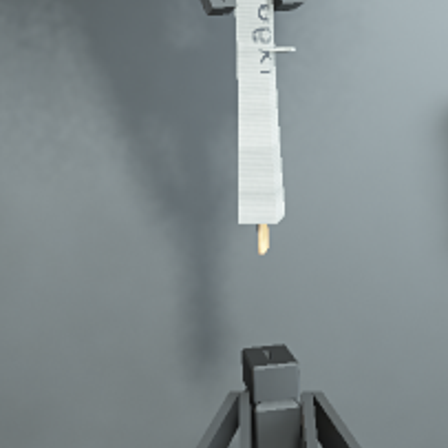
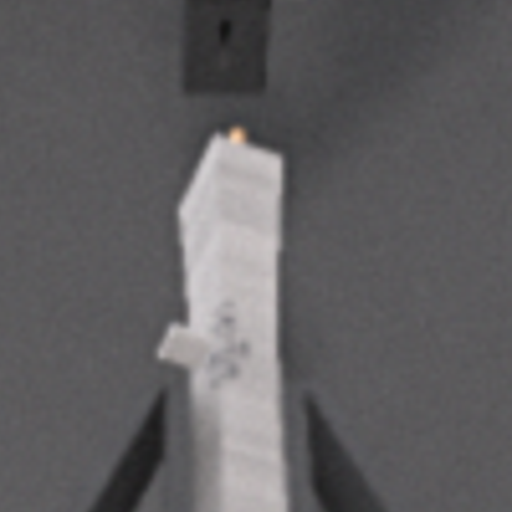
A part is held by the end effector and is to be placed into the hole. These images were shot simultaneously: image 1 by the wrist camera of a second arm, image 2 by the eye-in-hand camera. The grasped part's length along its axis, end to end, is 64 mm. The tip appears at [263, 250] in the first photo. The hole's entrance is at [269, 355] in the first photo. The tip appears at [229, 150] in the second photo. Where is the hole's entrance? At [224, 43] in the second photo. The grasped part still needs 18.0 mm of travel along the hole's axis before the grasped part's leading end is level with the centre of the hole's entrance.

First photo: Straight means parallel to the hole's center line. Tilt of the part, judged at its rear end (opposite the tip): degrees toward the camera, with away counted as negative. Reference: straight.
2°
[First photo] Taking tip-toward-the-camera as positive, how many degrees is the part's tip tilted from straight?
-2 degrees
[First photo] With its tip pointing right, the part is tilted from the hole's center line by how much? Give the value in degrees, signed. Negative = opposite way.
-1
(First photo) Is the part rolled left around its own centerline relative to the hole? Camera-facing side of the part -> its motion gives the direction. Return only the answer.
Yes
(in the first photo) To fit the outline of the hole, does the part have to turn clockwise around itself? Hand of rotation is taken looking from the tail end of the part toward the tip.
No
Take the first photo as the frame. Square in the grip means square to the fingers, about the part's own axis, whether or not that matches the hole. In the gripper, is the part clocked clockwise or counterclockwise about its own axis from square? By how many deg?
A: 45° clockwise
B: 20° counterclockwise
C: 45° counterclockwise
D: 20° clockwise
D
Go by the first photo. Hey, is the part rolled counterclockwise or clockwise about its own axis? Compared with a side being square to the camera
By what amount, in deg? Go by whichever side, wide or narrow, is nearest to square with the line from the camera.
Unclear from this view: probably between 42° clockwise and 6° clockwise. A closer look or another angle would help.
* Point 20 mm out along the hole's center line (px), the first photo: [263, 238]
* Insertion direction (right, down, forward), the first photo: [0.07, 0.92, 0.38]
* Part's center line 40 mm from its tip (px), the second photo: [236, 445]
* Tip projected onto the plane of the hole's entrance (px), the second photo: [225, 43]
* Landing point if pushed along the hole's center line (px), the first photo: [268, 355]
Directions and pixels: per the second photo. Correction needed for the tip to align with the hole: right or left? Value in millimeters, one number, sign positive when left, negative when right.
+0.1
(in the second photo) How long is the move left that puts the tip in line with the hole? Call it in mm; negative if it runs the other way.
+0.1
